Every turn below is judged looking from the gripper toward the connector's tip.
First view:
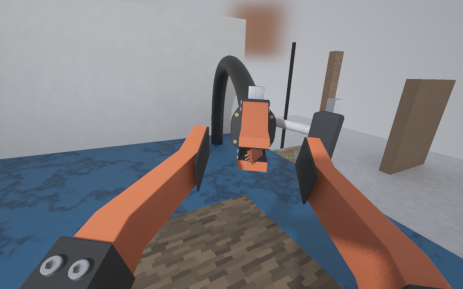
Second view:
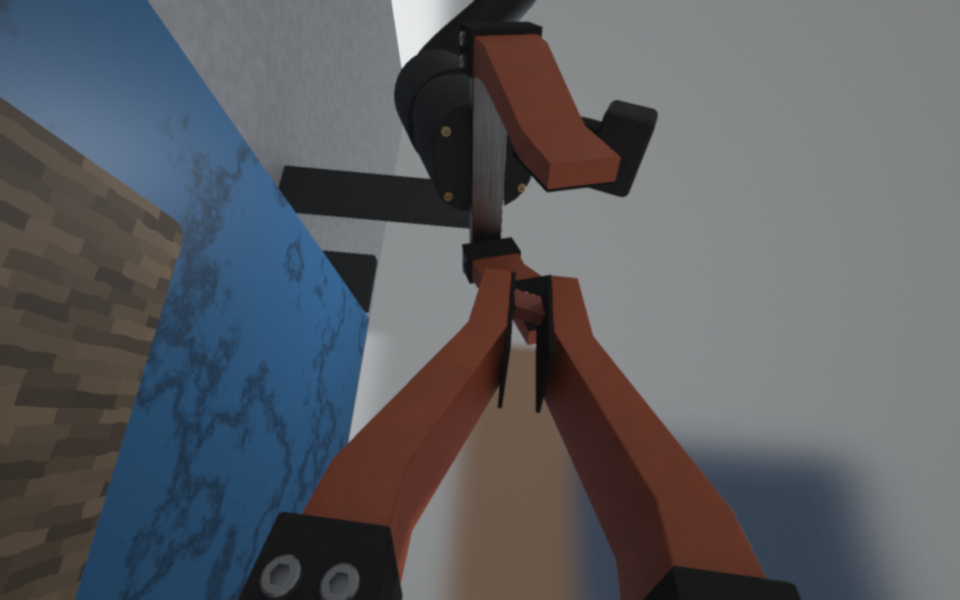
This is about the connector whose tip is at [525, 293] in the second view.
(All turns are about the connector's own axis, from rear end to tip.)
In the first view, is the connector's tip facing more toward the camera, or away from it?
toward
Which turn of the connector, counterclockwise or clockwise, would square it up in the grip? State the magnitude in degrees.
9.9° counterclockwise
